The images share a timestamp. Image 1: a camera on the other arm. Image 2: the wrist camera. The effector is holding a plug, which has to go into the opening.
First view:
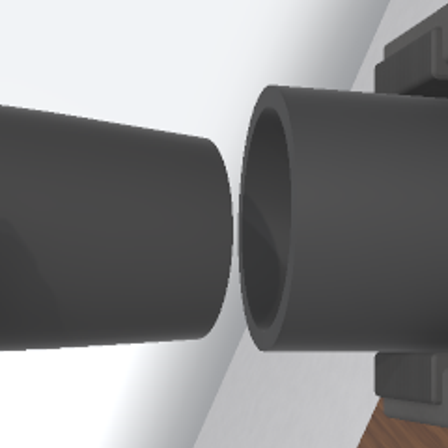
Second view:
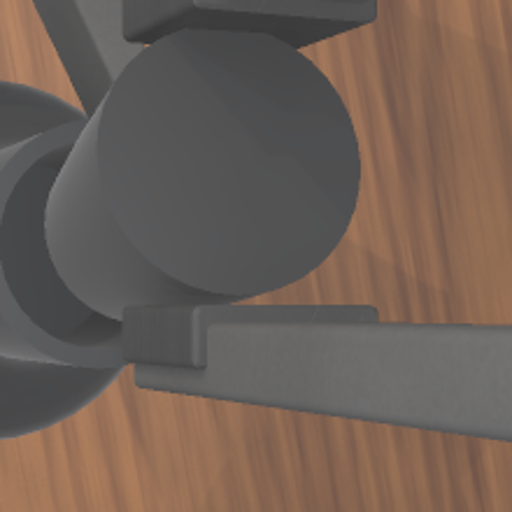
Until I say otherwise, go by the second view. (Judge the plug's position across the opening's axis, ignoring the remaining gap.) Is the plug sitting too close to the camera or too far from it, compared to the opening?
Too far
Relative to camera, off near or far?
Far
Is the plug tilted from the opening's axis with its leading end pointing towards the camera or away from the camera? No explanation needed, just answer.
Away
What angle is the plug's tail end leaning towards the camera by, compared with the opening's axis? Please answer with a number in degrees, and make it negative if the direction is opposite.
+3
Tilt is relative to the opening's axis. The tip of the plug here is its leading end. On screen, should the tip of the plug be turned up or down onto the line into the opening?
up
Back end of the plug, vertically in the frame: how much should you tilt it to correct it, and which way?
9°, down
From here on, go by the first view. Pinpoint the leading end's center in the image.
(197, 239)
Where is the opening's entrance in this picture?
(264, 219)
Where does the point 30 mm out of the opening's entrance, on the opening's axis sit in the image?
(44, 211)
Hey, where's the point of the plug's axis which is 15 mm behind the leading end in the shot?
(89, 233)
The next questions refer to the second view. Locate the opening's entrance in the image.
(101, 243)
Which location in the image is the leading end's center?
(139, 228)
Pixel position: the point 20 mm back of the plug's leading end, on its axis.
(179, 198)
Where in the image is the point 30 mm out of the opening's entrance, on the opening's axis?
(173, 234)
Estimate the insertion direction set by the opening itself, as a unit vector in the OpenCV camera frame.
[-0.35, 0.02, 0.94]
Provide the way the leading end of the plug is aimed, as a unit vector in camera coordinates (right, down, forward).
[-0.28, 0.17, 0.95]
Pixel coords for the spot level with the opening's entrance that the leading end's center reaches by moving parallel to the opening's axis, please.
(118, 231)
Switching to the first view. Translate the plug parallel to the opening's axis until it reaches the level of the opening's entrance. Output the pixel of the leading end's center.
(265, 241)
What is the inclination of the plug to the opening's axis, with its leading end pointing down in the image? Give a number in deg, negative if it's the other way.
+1
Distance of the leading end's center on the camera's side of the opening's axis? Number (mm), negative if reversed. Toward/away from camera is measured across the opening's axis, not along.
+0.9
